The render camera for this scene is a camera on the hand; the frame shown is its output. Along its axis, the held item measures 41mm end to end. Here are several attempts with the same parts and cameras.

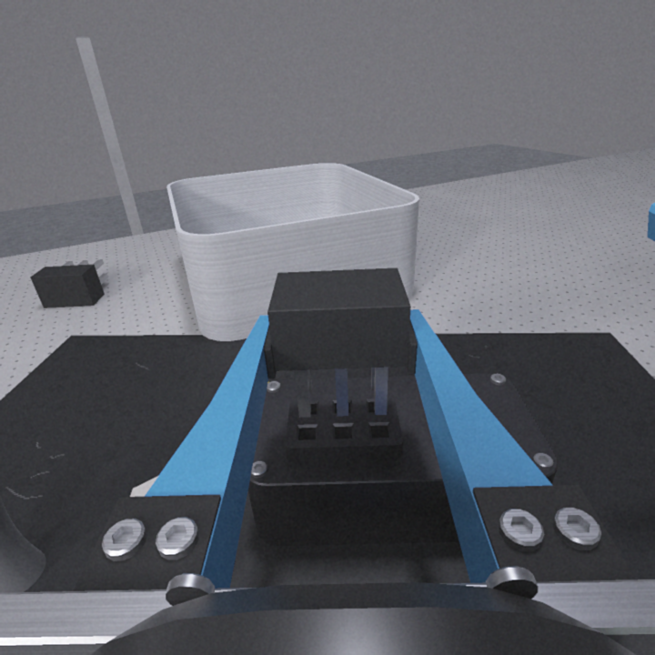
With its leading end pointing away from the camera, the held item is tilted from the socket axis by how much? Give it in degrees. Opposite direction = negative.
0
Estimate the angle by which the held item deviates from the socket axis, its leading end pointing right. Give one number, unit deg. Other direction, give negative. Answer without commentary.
0
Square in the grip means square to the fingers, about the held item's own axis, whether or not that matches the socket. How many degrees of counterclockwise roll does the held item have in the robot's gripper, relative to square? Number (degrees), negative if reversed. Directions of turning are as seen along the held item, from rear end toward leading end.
0
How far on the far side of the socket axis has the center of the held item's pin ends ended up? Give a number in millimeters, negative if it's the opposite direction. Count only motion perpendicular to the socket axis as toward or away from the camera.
0
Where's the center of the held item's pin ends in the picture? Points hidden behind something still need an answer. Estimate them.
[342, 399]

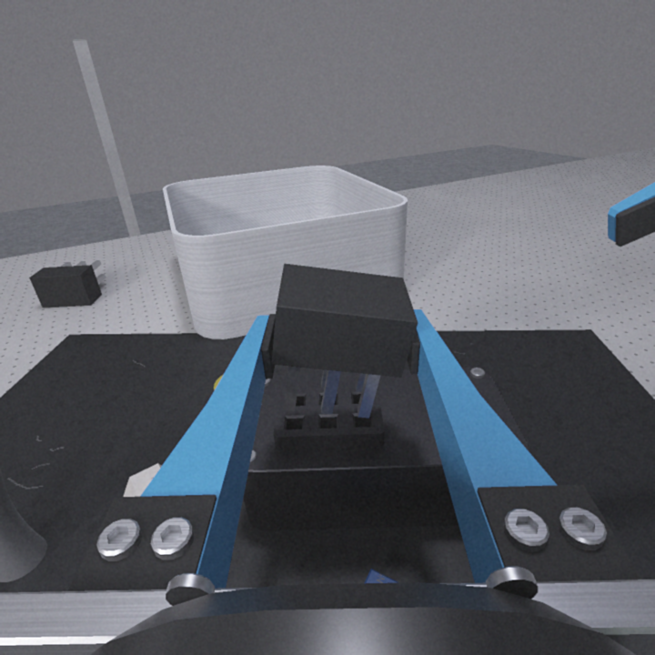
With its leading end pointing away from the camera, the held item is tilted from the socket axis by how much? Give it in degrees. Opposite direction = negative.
4
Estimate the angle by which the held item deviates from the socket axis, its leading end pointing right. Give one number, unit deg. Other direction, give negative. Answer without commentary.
-10
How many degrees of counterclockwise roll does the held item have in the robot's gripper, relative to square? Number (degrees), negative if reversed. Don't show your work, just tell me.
1
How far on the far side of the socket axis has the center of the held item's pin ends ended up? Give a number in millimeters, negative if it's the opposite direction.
-7
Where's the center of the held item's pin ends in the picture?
[326, 397]

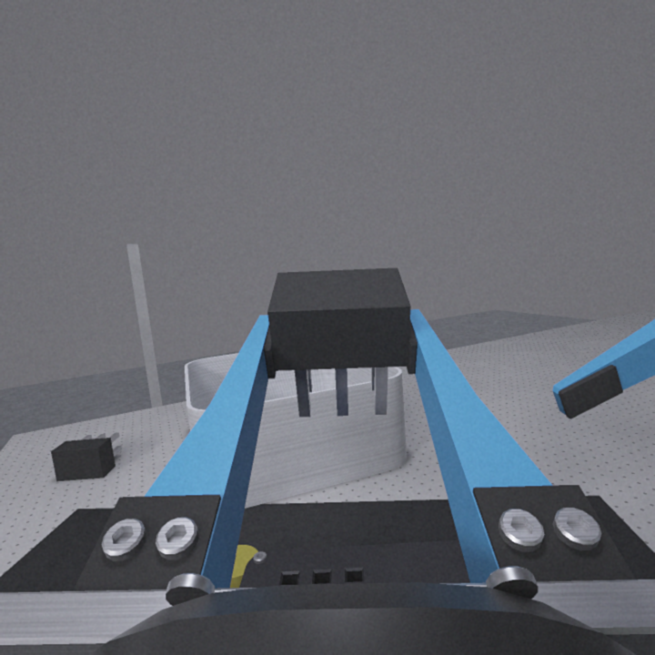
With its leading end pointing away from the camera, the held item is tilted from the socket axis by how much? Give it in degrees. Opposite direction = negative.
22
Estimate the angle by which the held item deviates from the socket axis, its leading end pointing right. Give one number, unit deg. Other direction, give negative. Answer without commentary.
-1
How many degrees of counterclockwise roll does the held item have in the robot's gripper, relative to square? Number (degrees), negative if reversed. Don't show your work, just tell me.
0
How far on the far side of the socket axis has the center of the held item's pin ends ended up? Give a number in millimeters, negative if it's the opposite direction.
0
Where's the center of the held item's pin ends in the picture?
[342, 399]

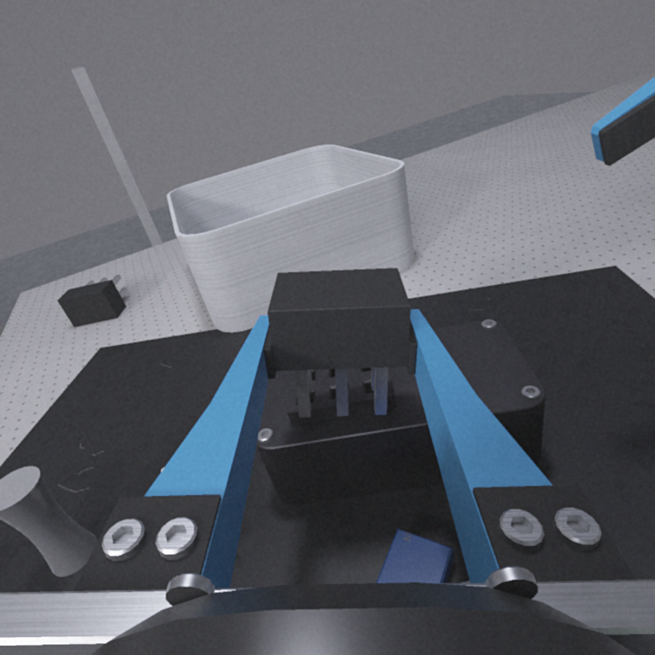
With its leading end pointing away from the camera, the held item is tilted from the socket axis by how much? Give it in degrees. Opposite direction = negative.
0
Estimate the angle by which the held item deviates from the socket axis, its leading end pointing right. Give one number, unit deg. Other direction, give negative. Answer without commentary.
-10
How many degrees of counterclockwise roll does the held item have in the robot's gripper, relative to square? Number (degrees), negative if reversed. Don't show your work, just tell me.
0
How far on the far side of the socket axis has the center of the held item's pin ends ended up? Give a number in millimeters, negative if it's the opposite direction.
-14
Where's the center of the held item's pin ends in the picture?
[342, 399]

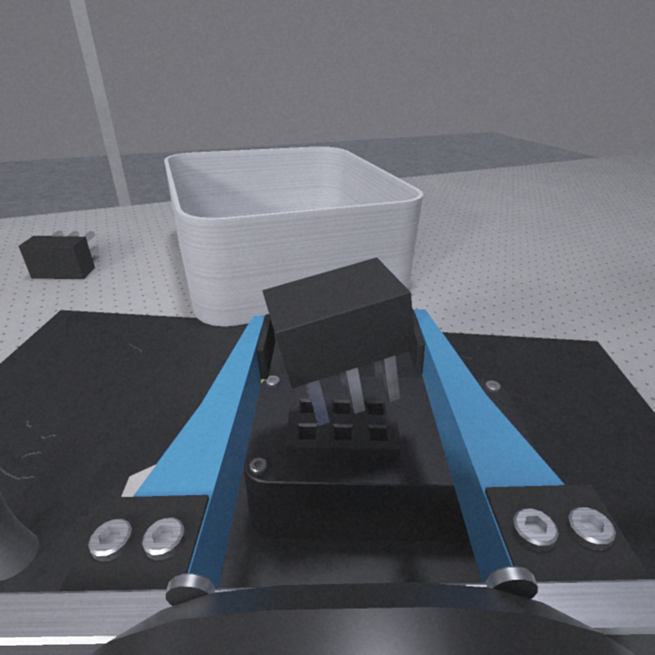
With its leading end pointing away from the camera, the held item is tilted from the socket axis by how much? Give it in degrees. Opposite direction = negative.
2
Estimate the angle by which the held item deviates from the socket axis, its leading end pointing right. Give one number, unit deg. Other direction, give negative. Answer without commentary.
12
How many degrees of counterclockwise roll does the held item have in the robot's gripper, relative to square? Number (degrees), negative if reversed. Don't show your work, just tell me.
15
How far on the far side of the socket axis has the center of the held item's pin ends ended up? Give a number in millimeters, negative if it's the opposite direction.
1
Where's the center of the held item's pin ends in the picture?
[352, 396]

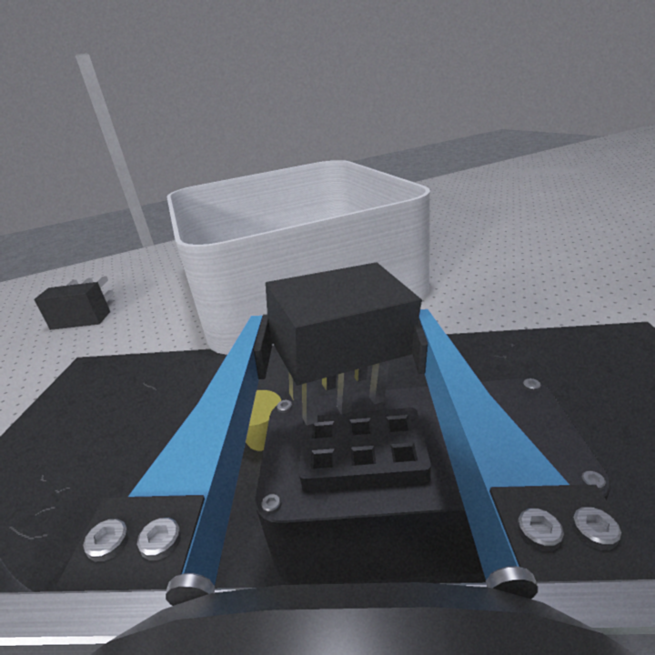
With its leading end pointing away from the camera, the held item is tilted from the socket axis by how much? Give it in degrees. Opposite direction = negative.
4
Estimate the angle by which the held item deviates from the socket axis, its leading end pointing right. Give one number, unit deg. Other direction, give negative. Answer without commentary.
-8
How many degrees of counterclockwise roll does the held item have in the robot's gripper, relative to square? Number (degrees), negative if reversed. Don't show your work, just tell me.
24
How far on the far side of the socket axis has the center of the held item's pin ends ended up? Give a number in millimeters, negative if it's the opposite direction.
16
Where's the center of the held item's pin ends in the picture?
[336, 397]

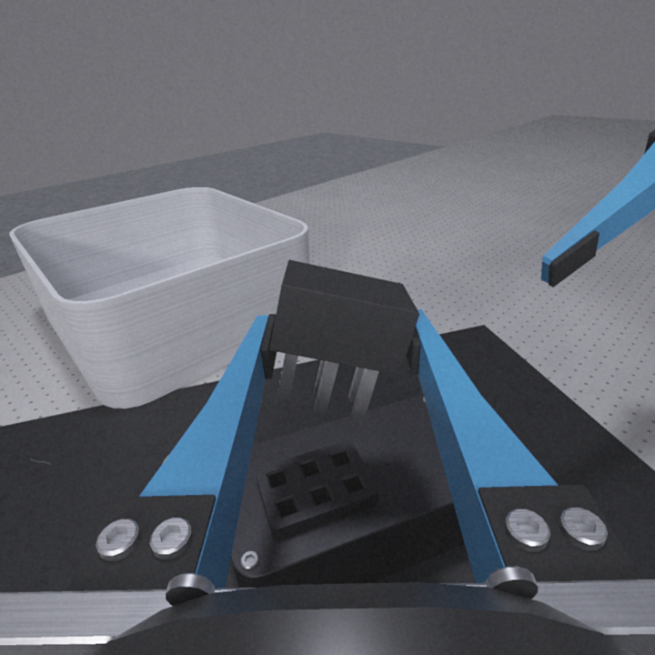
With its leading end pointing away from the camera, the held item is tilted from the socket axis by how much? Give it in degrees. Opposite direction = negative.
-8
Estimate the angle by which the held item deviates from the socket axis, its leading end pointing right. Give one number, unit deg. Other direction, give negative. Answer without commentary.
-15
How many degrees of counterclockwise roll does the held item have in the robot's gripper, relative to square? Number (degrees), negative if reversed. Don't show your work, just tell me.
1
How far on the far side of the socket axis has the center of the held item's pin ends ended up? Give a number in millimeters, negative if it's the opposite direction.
6
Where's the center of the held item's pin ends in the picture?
[319, 402]

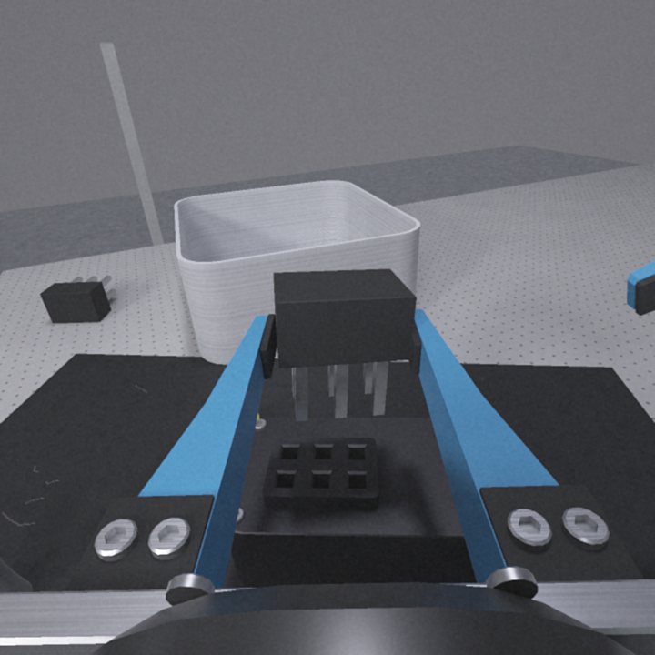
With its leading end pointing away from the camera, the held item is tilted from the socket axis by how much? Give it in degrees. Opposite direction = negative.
-6
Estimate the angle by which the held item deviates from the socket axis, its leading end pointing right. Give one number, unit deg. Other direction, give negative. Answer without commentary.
-4
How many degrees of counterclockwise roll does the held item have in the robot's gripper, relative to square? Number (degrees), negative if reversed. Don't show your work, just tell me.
9
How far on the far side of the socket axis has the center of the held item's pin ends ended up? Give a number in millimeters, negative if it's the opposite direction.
5
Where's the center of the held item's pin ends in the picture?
[336, 403]
